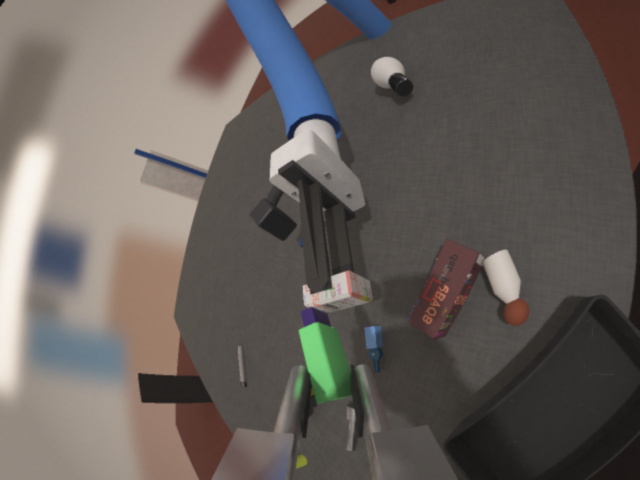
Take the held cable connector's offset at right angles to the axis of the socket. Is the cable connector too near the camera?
Yes

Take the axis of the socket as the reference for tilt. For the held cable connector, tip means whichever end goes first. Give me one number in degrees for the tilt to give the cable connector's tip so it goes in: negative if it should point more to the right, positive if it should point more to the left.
-9°

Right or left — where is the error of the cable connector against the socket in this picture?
Left

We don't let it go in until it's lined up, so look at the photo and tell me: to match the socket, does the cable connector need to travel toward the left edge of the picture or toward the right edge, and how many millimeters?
Toward the right edge, 12.6 mm

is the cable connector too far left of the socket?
yes

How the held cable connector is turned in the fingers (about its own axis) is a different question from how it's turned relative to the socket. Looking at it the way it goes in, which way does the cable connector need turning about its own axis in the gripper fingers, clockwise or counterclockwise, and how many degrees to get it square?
29° clockwise

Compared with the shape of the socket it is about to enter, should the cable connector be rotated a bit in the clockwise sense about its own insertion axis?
No

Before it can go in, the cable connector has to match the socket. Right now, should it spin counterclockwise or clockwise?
counterclockwise

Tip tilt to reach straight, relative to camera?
9° toward the camera.

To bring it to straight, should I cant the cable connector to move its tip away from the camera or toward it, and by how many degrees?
Tip toward the camera, 9°

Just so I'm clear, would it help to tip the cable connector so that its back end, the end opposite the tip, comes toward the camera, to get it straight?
No
